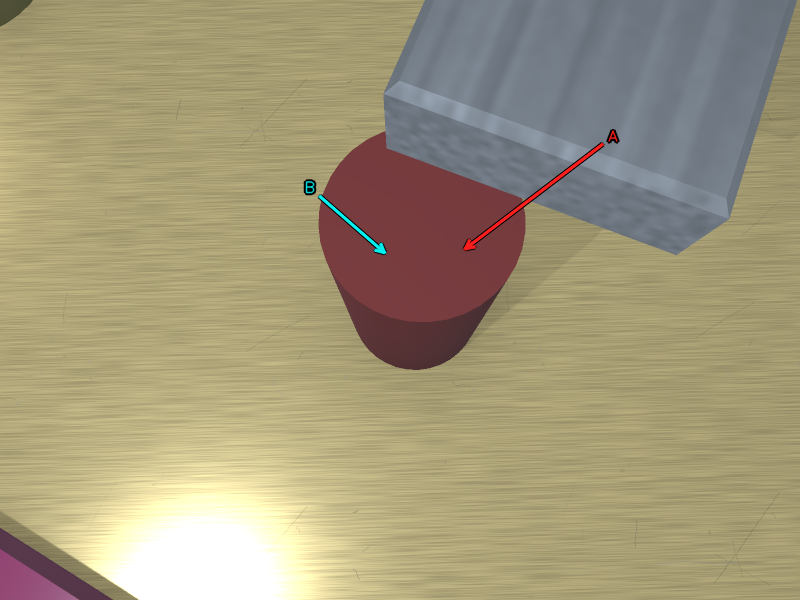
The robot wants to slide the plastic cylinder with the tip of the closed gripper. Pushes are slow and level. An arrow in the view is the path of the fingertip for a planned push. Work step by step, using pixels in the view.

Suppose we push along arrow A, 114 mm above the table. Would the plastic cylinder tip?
Center of mass: [417, 274]
Path: [602, 144] to [465, 248]
The push is 114 mm up, and the edge of the base is 28 mm past the center of mass.
Tipping takes table friction over about 0.2, and most tables have more.
Answer: Yes.
